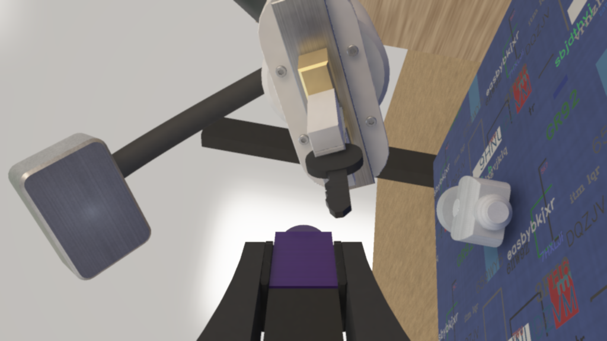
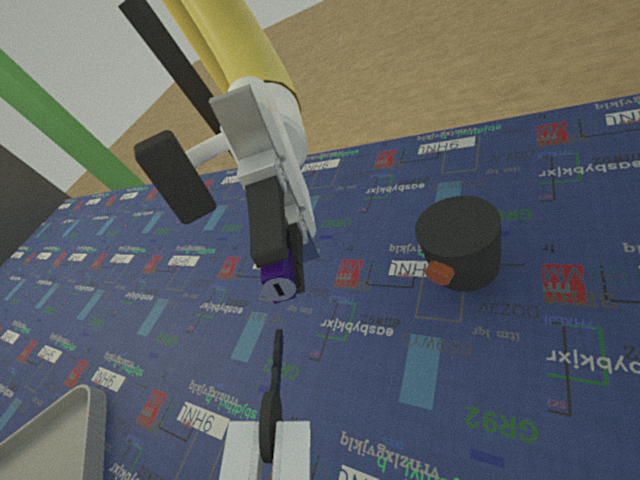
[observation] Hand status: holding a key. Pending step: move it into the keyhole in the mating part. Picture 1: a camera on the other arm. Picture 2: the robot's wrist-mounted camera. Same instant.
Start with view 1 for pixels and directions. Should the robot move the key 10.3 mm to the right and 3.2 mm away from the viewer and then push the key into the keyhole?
Not yet. That move goes the wrong way. Swing the key's rear end 7 degrees away from the viewer, pivoting on its leading end. Turn it 10 degrees anticlockwise, as seen from its rear end. Move the key 10.3 mm to the left and 3.2 mm away from the viewer. Then push it straight in.
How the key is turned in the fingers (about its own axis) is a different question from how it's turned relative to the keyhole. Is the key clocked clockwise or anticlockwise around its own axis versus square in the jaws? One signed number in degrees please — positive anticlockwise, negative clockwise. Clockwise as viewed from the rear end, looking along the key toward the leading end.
+7
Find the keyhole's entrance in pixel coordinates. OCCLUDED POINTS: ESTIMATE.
(303, 247)
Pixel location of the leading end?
(339, 215)
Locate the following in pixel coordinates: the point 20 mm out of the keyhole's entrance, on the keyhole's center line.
(303, 214)
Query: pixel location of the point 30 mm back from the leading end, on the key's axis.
(334, 165)
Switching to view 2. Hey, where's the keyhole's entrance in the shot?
(279, 289)
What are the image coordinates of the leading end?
(279, 330)
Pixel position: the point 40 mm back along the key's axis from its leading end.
(269, 447)
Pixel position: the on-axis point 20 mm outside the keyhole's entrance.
(281, 333)
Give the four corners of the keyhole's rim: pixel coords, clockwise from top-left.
(272, 284), (278, 282), (285, 294), (279, 296)
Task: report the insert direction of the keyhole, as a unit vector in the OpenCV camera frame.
[-0.12, -0.65, 0.75]
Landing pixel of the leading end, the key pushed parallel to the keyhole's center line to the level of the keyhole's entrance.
(278, 307)
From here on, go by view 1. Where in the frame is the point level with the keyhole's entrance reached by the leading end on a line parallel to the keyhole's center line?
(342, 233)
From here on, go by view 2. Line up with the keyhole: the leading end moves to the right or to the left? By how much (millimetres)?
right, 0.5 mm
